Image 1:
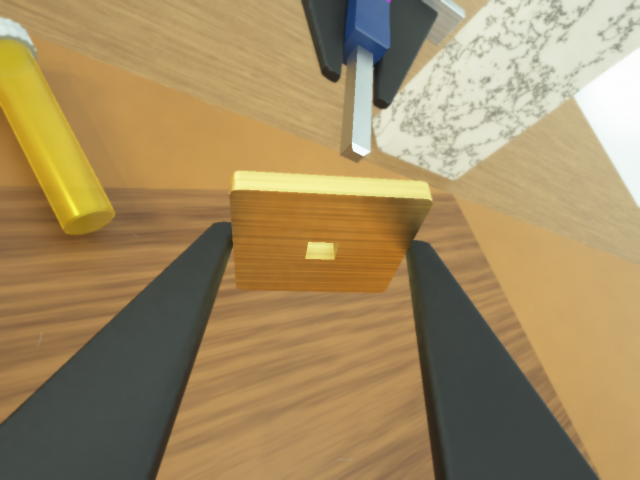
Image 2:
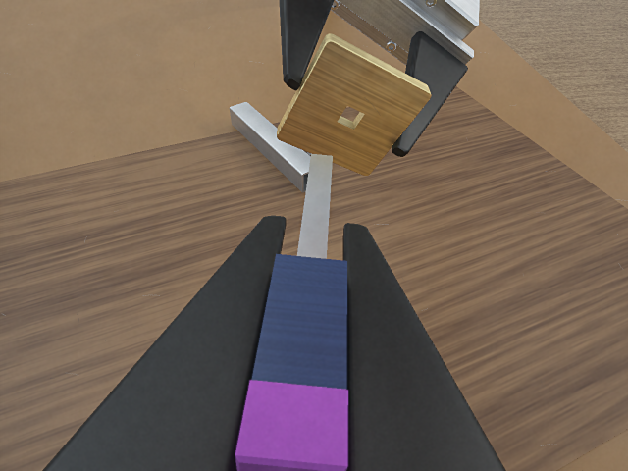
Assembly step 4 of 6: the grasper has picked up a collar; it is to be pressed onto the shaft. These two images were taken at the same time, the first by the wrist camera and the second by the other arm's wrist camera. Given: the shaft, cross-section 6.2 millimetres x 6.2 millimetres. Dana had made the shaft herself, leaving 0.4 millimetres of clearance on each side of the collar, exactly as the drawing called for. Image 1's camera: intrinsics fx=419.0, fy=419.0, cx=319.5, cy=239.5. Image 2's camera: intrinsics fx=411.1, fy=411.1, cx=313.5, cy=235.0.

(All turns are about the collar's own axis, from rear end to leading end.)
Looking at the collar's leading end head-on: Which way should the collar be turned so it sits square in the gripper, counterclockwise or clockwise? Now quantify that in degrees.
clockwise, 4.5°
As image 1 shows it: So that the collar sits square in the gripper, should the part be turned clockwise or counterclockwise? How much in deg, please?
counterclockwise, 4.5°
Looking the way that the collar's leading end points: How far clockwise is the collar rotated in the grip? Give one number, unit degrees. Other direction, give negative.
4.5
